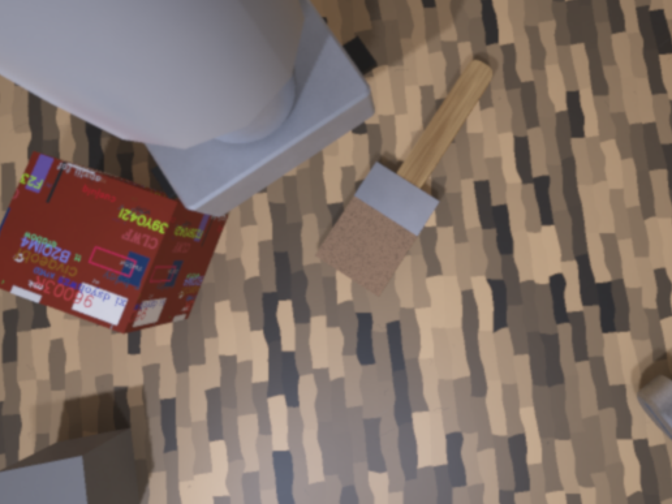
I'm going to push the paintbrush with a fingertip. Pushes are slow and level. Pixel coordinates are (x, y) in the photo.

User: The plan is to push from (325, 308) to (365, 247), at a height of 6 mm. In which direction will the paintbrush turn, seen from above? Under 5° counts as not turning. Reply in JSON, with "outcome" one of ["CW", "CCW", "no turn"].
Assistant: {"outcome": "no turn"}

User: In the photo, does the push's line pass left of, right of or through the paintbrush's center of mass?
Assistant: Through it

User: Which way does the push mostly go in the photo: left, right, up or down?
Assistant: up
